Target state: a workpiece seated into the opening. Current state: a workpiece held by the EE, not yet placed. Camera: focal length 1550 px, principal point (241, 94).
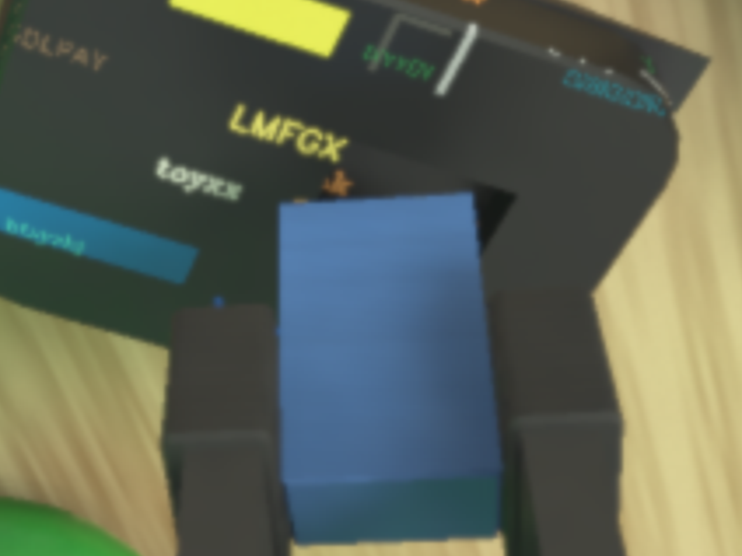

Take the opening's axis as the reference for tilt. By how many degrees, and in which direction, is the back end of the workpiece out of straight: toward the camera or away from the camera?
14.0°, away from the camera

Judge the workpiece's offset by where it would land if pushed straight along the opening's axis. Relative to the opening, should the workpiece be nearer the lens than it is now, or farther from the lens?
Farther

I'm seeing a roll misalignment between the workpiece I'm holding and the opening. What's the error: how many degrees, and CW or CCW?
25.9° CCW

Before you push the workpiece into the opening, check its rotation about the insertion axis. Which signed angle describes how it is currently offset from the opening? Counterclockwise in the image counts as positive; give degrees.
+25.9°

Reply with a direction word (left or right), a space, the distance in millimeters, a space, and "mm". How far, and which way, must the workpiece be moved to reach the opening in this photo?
right 3 mm

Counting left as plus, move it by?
-3 mm
